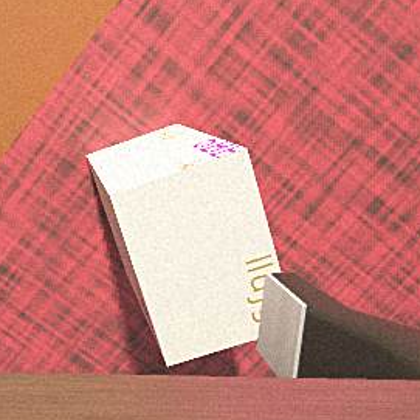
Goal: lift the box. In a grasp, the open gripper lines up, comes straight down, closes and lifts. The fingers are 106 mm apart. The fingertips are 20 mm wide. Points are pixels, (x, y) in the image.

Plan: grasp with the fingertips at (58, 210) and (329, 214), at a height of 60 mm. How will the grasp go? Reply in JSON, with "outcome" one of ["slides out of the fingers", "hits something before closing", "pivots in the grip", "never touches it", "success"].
{"outcome": "success"}
